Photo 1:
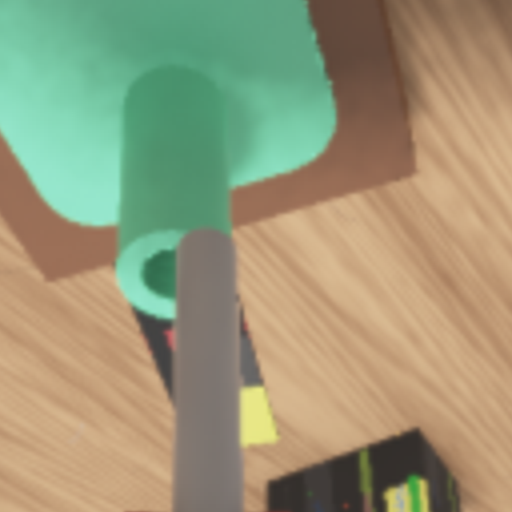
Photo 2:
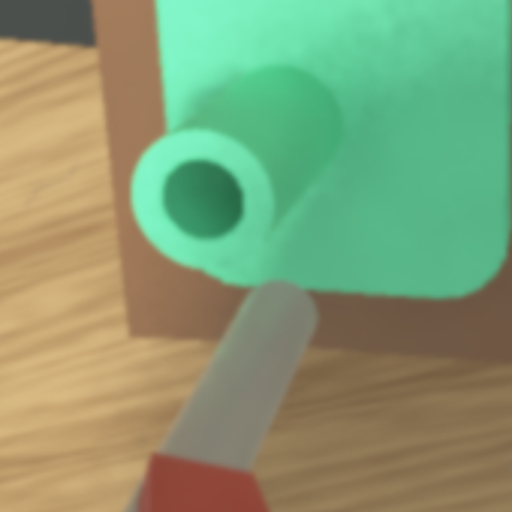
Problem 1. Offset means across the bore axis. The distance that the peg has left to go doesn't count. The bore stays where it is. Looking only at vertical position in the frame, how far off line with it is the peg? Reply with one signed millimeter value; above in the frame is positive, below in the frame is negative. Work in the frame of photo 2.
-9.9 mm
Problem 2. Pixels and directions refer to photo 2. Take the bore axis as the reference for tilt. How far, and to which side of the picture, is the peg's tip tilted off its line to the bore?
3° to the left
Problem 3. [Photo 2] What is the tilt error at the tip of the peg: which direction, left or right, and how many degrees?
Left, 3°
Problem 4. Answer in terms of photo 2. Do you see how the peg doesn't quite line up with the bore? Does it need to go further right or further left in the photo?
It needs to go further left.
